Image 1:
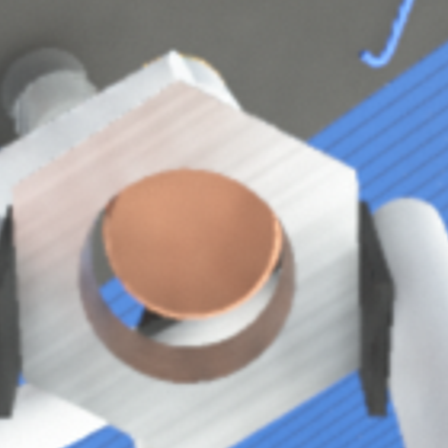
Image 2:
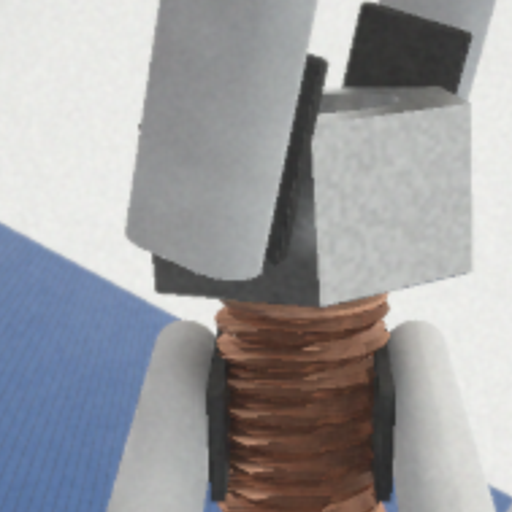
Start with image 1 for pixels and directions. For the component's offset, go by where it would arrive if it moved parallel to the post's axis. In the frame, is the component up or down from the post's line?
It's down from the line in the frame.
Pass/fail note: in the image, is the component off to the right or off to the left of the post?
Off to the left
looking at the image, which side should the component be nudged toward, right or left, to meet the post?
right
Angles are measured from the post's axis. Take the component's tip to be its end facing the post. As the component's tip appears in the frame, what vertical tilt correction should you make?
Tip tilted up
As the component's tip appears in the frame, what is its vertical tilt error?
Tip tilted down
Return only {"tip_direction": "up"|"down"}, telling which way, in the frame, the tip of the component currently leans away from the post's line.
{"tip_direction": "down"}
